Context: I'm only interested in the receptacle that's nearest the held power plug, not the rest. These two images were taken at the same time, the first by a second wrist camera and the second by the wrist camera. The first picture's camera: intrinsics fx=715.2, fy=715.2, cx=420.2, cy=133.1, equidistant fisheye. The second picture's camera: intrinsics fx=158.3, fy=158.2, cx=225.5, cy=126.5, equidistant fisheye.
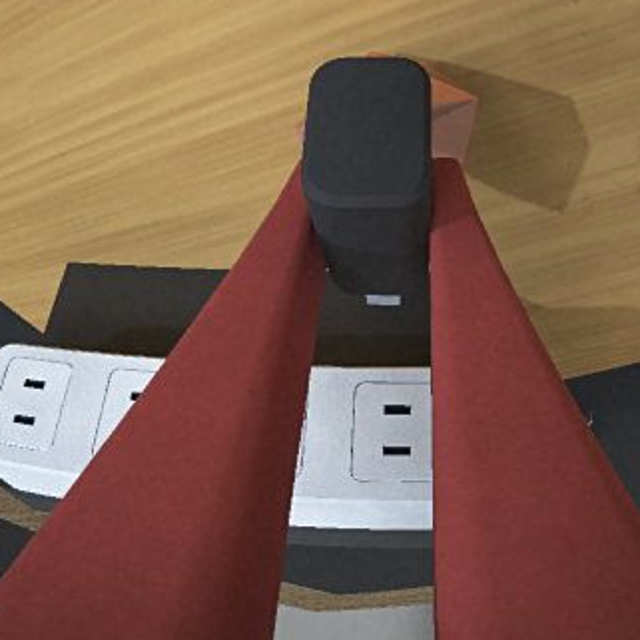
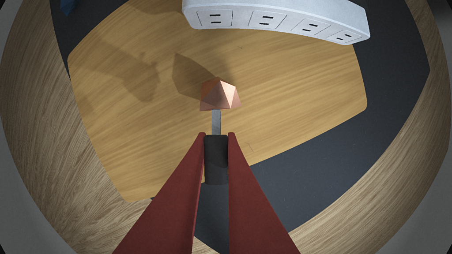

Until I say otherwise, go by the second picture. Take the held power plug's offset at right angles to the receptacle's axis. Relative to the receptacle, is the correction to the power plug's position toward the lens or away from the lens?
Toward the lens
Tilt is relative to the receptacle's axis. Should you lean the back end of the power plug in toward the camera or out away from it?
away
